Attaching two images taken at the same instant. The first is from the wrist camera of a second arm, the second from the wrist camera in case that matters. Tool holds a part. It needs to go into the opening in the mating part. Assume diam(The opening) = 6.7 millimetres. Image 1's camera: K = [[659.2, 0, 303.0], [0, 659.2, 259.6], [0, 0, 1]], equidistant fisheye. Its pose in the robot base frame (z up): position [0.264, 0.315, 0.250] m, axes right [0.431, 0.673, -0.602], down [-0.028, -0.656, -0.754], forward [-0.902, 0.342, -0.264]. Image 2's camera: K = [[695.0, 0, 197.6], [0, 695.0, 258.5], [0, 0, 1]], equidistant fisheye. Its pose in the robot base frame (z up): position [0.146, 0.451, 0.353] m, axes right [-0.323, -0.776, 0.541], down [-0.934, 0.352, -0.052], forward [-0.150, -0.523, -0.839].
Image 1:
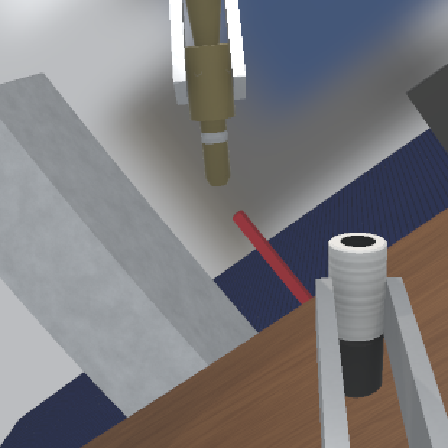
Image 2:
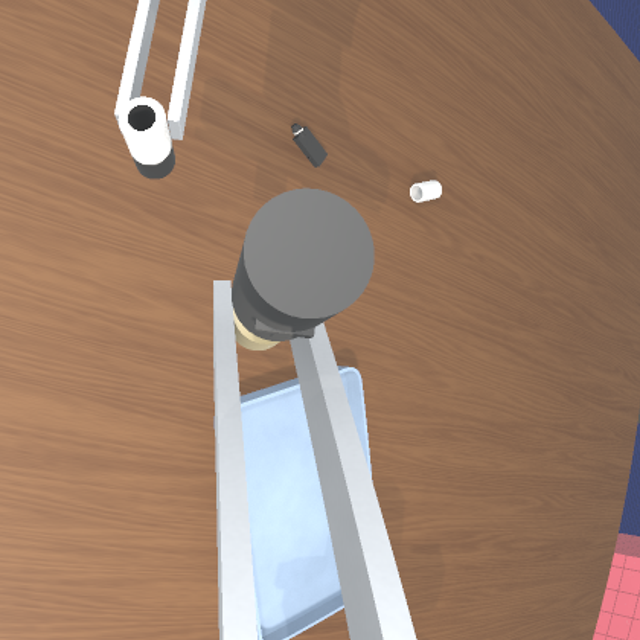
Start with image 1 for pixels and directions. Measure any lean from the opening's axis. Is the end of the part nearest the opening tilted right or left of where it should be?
right
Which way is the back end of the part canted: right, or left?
It's canted left.
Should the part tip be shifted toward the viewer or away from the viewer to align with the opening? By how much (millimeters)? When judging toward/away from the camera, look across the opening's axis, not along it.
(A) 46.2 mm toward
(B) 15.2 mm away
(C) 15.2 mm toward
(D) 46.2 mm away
A
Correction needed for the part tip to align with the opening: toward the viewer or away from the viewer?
toward
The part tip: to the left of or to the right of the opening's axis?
left
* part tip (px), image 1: [218, 184]
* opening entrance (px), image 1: [358, 241]
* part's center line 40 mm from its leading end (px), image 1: [205, 25]
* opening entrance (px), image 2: [141, 117]
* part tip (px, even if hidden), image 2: [251, 329]
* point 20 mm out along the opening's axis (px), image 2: [129, 80]
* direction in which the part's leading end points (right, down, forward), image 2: [0.01, 0.19, 0.98]
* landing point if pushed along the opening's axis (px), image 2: [251, 329]
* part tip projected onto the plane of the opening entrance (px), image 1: [218, 185]
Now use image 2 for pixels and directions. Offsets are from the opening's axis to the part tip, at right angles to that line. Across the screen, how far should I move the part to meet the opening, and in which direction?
24.6 mm to the left
